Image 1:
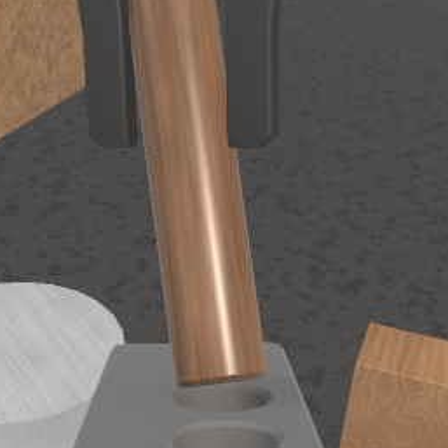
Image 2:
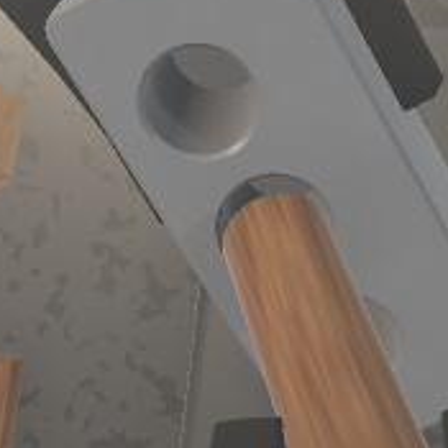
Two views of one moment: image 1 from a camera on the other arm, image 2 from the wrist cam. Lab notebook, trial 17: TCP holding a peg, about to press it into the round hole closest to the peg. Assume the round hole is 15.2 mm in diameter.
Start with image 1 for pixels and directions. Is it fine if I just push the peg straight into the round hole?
No. Swing the peg's back end 8 deg to the right and 17 deg toward the viewer, pivoting on its tip. Then guide it straight in.
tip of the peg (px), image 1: x=221, y=382
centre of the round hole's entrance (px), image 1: x=221, y=396
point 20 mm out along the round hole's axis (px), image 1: x=221, y=273
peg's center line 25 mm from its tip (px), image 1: x=201, y=230
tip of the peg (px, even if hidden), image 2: x=274, y=235
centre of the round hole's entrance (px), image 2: x=275, y=229
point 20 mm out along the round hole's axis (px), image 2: x=268, y=290
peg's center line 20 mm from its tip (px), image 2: x=308, y=323
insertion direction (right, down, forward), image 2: [-0.05, -0.36, 0.93]
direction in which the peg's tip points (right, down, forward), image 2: [-0.30, -0.53, 0.79]
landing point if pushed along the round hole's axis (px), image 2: x=275, y=229
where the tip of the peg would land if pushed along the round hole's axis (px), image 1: x=221, y=396
